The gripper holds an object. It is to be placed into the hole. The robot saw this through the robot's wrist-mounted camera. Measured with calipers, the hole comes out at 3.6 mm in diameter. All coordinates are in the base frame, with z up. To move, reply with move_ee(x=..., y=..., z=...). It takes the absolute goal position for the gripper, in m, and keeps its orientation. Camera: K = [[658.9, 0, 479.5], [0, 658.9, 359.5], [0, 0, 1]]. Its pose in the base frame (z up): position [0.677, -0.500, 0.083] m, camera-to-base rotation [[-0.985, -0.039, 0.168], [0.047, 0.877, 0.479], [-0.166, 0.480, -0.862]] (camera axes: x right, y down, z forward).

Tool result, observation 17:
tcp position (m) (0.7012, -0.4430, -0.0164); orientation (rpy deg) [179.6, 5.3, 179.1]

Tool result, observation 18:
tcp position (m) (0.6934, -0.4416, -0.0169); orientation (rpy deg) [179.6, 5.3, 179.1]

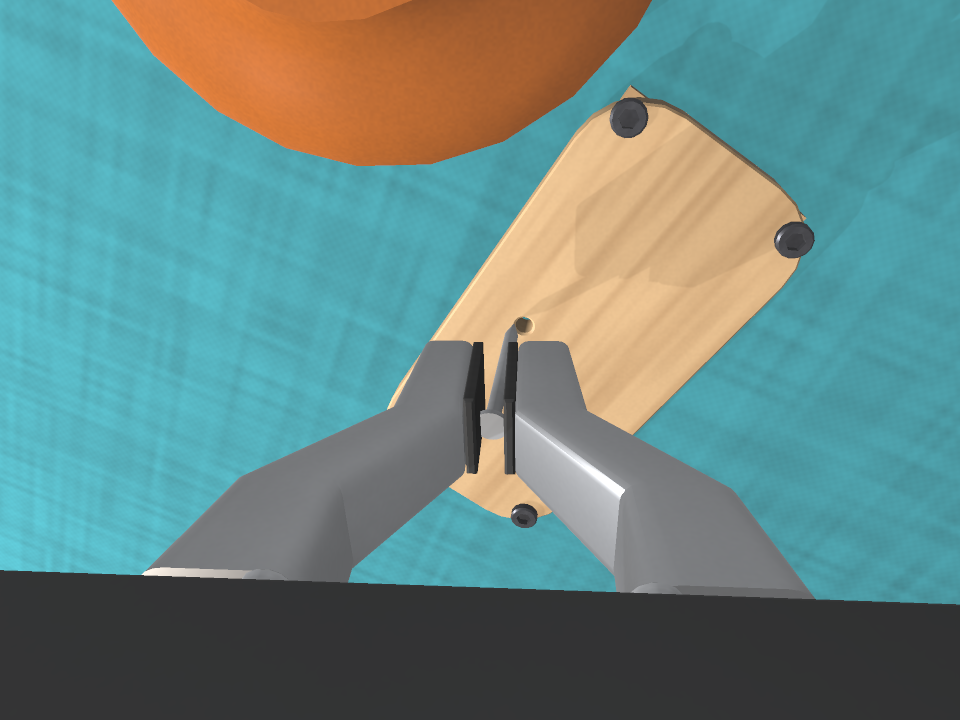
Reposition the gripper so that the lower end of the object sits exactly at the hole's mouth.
move_ee(x=0.6915, y=-0.4406, z=-0.0186)
